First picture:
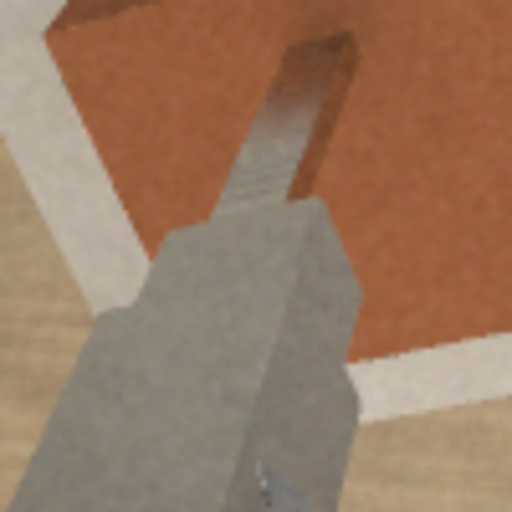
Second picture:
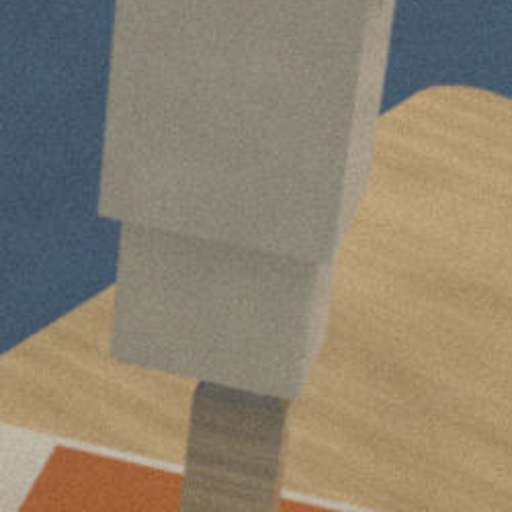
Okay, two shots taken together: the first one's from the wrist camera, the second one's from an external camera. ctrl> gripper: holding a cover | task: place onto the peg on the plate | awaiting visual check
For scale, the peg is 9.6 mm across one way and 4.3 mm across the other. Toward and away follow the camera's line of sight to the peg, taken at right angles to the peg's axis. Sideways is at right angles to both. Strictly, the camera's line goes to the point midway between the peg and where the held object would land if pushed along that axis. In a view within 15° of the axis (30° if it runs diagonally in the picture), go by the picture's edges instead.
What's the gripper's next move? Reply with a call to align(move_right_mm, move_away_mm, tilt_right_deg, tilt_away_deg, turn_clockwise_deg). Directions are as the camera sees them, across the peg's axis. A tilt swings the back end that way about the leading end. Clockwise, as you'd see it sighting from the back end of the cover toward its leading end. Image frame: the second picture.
align(3.0, -1.0, 0, 0, 0)

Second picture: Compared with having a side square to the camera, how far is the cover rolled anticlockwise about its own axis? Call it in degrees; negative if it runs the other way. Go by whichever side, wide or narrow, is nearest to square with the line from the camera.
-11
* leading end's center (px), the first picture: (264, 264)
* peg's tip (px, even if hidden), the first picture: (244, 249)
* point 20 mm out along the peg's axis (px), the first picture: (202, 357)
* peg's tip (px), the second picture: (244, 385)
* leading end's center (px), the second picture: (219, 346)
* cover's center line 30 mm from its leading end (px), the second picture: (250, 78)
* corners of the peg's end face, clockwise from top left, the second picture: (211, 372), (283, 388), (278, 399), (206, 382)
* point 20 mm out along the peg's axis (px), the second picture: (266, 212)
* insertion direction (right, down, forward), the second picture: [-0.09, 0.88, 0.47]
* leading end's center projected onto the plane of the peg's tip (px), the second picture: (215, 376)
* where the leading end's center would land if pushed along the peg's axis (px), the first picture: (270, 246)
